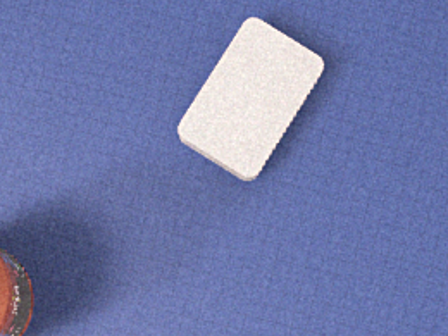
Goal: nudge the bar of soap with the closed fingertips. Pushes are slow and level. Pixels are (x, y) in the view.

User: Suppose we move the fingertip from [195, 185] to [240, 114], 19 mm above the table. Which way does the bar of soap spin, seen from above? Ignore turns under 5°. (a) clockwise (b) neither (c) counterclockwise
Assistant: b
